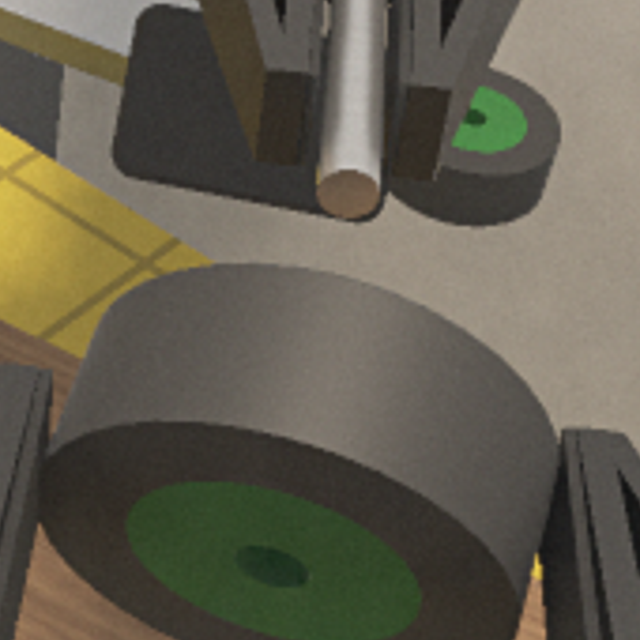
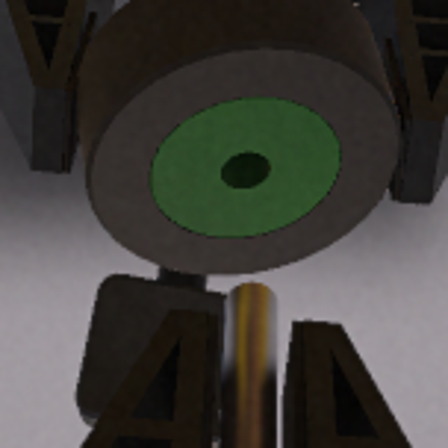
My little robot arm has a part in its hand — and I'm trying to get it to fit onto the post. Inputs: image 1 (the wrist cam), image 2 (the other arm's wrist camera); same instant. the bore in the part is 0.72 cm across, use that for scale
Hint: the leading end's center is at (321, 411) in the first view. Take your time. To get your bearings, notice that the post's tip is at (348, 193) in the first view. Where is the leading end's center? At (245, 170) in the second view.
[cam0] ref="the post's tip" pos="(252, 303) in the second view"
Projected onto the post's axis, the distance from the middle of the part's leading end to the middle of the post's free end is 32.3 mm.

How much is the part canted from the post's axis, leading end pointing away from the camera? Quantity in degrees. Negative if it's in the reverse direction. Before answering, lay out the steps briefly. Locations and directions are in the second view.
Leading end at (245, 170)
10 mm back along its center line: (234, 122)
If it were straight, that would be at (247, 135)
The difference has a component of 13.8 px toward the camera
At about 6.08 px/mm, that's 13.8 / 6.08 = 2.3 mm
Its back end leans asin(2.3 / 10) = 13° that way, so its leading end points away from the camera
Answer: 13
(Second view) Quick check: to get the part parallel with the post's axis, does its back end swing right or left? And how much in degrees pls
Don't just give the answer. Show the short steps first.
Leading end at (245, 170)
10 mm back along its center line: (234, 122)
If it were straight, that would be at (247, 135)
The difference has a component of 12.4 px left
At about 6.9 px/mm, that's 12.4 / 6.9 = 1.8 mm
Its back end leans asin(1.8 / 10) = 10° that way, so its leading end points right
Answer: 10 degrees right
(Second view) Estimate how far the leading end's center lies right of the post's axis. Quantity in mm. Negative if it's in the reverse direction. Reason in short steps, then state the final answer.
Leading end at (245, 170), post at (252, 303)
Gap along the axis ≈ 32.3 mm
Pushed straight on, it lands at (240, 304)
Its miss has a component of 11.4 px left
Scale that way ≈ 8.02 px/mm
Offset = 11.4 / 8.02 = 1.4 mm
Answer: -1.4
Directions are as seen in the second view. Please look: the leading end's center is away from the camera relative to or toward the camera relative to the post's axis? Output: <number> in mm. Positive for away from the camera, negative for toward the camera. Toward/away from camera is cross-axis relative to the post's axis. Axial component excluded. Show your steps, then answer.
Leading end at (245, 170), post at (252, 303)
Gap along the axis ≈ 32.3 mm
Pushed straight on, it lands at (240, 304)
Its miss has a component of 1.4 px away from the camera
Scale that way ≈ 6.53 px/mm
Offset = 1.4 / 6.53 = 0.2 mm
Answer: 0.2
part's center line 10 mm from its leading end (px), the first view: (293, 499)
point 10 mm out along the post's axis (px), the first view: (344, 257)
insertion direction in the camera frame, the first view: [0.09, -0.74, 0.67]
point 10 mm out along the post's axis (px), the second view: (253, 258)
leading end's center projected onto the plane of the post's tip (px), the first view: (335, 189)
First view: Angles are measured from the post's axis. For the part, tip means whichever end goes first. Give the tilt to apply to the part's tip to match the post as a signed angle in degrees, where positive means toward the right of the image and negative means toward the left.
-12°
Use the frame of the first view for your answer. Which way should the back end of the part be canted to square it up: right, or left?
It should be canted right.
